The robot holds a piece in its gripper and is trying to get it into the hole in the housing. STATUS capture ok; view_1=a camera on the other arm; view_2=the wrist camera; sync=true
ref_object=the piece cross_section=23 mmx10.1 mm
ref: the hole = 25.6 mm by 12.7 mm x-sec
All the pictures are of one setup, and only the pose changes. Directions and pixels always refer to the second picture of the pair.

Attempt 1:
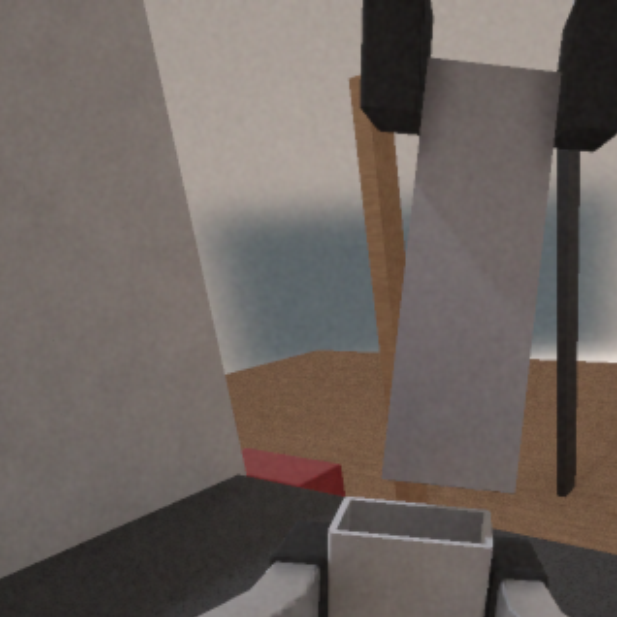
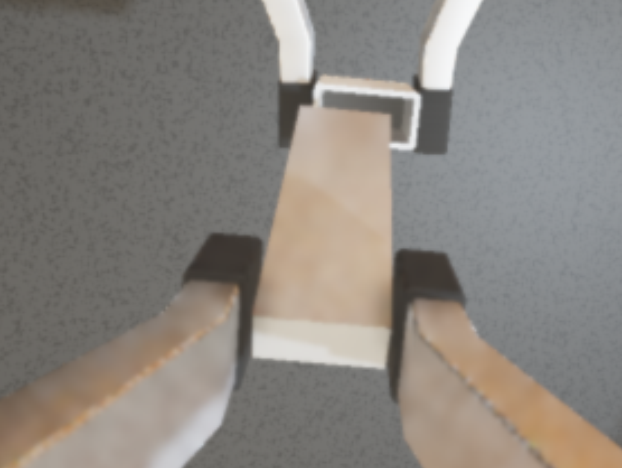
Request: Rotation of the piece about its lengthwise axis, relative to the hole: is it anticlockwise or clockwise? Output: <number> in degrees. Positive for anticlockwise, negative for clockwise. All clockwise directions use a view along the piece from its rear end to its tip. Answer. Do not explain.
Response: 0

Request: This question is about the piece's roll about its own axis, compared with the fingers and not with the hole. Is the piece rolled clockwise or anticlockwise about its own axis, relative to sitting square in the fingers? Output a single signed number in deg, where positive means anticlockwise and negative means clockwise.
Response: 0

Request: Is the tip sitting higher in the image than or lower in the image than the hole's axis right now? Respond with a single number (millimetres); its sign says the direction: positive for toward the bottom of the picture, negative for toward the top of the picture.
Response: +1.7

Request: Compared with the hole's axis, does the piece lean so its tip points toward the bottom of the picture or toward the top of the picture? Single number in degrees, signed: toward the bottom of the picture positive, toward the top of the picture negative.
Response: -21
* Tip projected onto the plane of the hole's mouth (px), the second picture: (344, 123)

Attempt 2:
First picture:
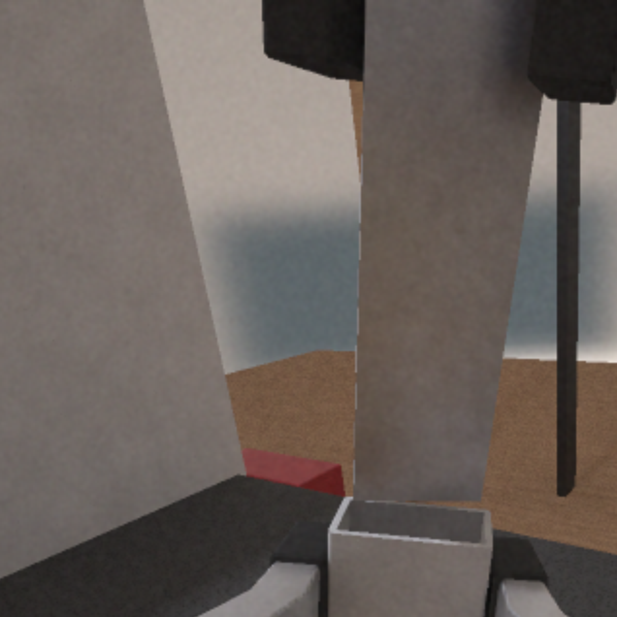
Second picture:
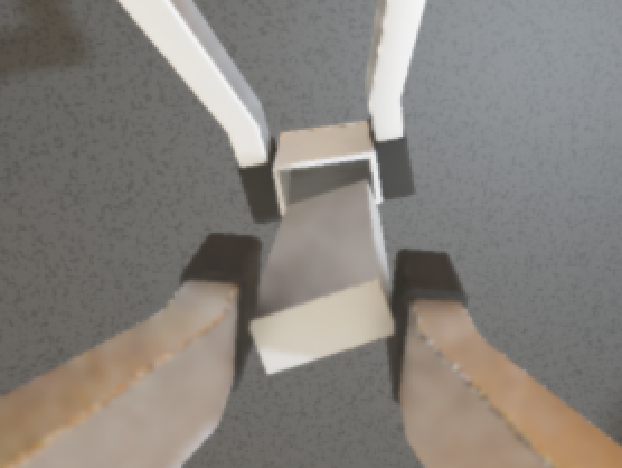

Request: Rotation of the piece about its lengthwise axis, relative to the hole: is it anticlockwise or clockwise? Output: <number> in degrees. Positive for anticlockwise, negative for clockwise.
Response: +11

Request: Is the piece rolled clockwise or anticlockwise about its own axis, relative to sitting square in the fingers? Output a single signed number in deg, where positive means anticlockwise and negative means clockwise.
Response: +24

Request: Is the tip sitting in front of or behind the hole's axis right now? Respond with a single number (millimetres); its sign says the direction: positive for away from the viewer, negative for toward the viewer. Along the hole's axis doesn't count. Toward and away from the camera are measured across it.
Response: +5.4

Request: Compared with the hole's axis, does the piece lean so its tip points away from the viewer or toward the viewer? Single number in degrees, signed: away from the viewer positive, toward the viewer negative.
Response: +7
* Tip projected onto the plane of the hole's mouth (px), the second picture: (332, 203)

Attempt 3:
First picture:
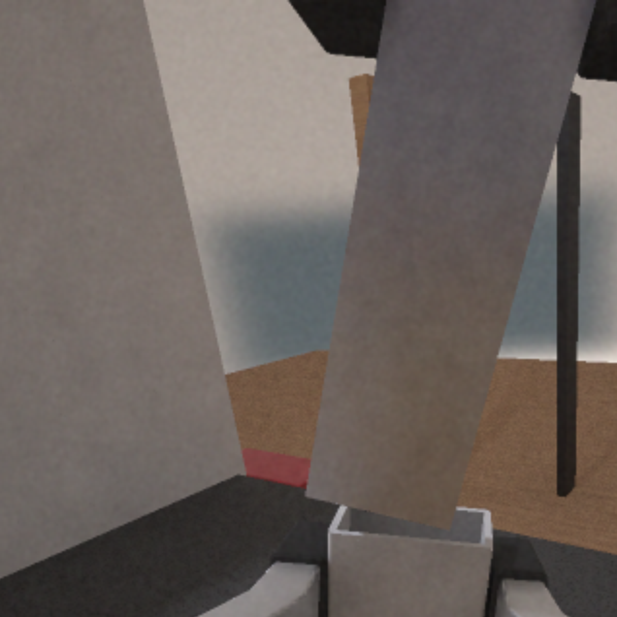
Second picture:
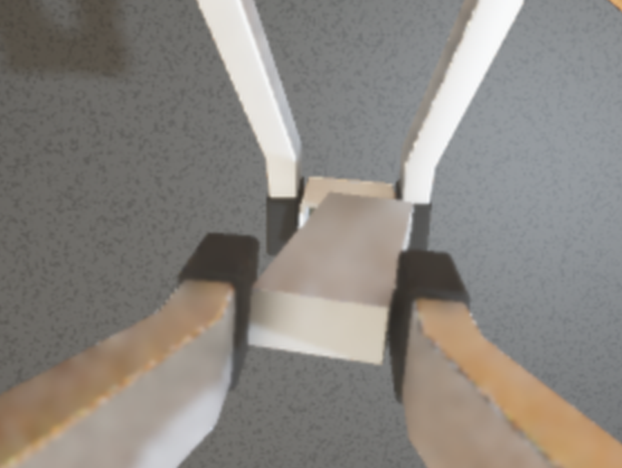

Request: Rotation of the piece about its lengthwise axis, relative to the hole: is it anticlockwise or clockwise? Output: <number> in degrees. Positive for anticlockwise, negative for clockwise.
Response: 0

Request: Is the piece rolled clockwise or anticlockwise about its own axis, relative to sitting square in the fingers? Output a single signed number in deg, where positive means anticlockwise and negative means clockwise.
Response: 0

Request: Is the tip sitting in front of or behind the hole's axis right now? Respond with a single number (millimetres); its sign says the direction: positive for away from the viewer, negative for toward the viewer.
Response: -6.8

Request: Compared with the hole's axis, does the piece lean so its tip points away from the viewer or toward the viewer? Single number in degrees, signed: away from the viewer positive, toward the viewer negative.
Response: +2
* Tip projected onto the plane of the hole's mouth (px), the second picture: (368, 207)

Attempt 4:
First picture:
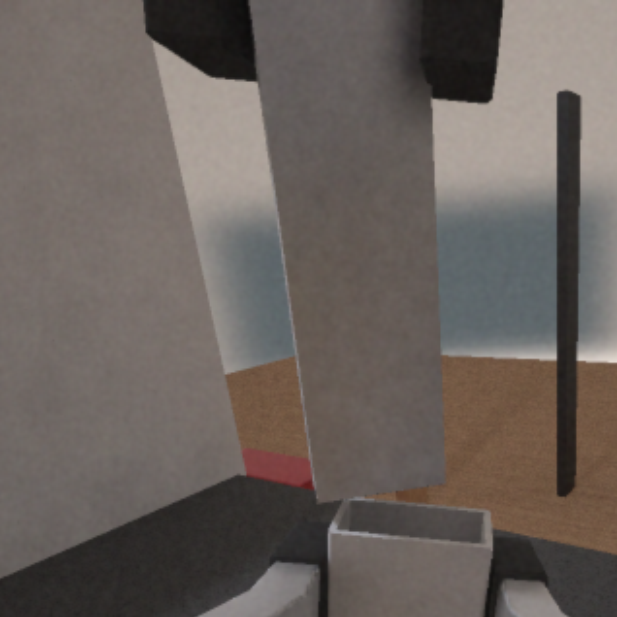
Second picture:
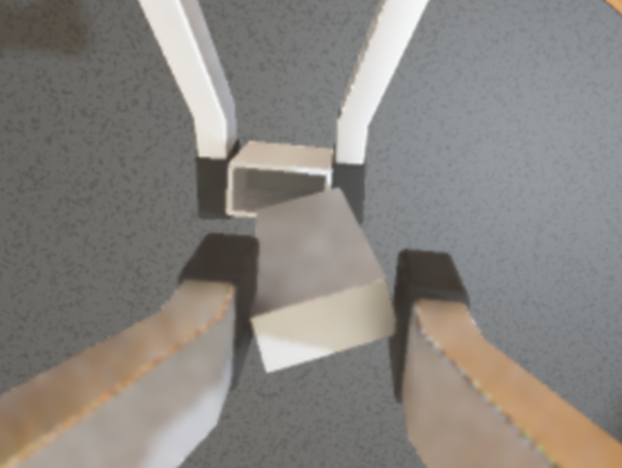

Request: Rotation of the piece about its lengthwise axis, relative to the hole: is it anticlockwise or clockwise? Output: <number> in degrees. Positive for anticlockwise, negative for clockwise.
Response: +19

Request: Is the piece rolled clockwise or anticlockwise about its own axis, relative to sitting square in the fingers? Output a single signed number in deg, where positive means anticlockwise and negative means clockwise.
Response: +19

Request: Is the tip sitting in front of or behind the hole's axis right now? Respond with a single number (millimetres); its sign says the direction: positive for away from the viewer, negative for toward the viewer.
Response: +2.8

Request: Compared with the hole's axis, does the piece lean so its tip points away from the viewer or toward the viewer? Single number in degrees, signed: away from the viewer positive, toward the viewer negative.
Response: +4
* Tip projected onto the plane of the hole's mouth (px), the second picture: (304, 211)
